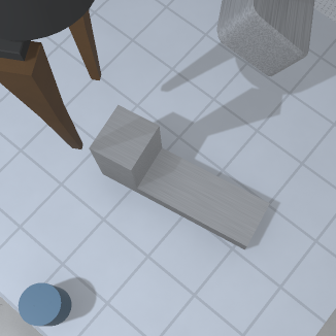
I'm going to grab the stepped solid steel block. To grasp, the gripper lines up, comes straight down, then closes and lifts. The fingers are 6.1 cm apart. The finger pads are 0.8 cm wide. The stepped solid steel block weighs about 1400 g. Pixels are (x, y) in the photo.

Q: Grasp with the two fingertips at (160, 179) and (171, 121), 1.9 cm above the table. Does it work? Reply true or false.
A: false
